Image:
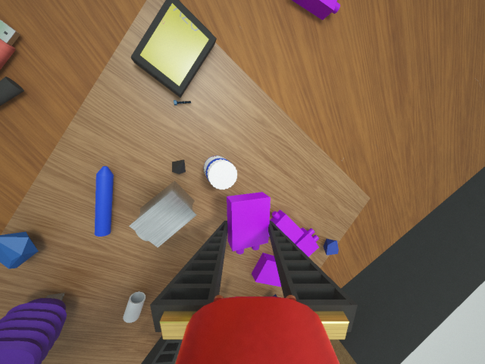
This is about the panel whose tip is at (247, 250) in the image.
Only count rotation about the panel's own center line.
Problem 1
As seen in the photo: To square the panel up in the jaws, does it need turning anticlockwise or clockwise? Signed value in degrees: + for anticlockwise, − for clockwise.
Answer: -20

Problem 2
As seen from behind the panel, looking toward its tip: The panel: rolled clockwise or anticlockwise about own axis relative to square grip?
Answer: Anticlockwise

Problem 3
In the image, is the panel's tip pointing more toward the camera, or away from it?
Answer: Away
